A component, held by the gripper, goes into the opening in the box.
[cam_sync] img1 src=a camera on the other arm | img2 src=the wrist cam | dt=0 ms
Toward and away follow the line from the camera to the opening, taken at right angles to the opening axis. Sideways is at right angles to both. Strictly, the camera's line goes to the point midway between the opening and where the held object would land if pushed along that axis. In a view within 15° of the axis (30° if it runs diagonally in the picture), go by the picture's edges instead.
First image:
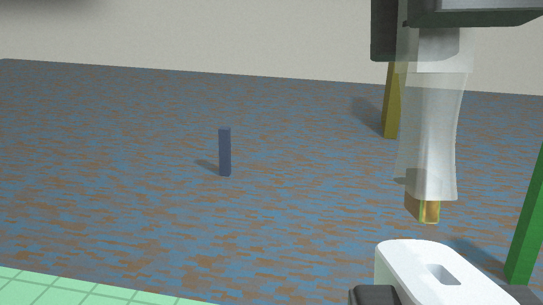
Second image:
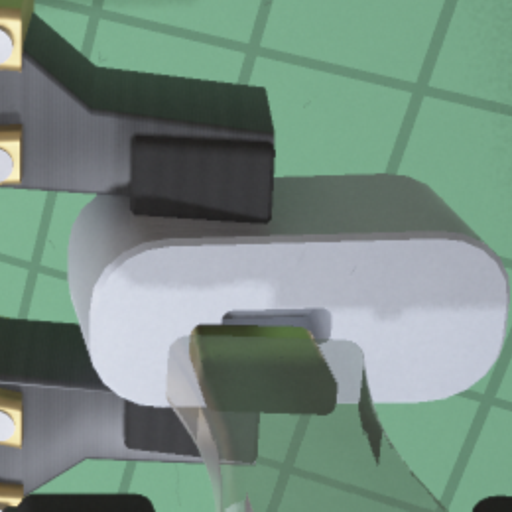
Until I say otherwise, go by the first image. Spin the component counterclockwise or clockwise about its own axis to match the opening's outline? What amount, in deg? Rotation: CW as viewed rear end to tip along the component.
Counterclockwise, 1°
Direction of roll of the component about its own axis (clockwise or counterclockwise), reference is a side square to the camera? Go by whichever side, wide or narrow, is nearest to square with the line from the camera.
Counterclockwise
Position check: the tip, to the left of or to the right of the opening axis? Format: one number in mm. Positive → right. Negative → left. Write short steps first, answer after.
Tip at (420, 214), opening at (441, 274)
Gap along the axis ≈ 17.4 mm
Pushed straight in, it lands at (417, 289)
Its miss has a component of 23.7 px left
Scale that way ≈ 4.61 px/mm
Offset = 23.7 / 4.61 = 5.1 mm
Answer: -5.1
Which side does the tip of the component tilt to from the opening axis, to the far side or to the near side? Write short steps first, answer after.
If it were straight, the component would be seen about 75° from end-on
It's seen about 72° from end-on
Its rear end leans 75 - 72 = 3° to the near side, so its tip points to the far side
Answer: Far side
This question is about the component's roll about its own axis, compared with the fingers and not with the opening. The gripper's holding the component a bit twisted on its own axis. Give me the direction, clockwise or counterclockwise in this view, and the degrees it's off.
Counterclockwise, 3°
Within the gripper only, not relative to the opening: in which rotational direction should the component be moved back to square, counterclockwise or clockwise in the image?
Clockwise
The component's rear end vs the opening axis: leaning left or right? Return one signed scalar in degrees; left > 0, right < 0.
-1
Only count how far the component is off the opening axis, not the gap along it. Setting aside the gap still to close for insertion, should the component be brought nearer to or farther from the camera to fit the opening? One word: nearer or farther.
farther
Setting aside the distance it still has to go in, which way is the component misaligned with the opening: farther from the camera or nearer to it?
Nearer
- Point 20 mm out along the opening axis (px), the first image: (445, 194)
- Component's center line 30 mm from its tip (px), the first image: (430, 76)
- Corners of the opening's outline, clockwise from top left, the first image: (422, 263), (440, 263), (463, 285), (442, 285)
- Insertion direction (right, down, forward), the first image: [0.00, 0.99, 0.11]
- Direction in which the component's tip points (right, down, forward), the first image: [0.00, 0.98, 0.18]
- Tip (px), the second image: (249, 342)
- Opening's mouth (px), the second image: (276, 327)
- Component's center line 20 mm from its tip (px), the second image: (301, 466)
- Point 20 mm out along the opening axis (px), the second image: (338, 432)
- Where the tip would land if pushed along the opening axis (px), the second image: (204, 259)
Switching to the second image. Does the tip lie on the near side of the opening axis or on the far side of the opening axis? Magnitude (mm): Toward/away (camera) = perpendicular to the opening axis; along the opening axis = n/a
Near side, 12.0 mm
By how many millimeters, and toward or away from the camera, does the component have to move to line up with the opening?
12.0 mm away from the camera.
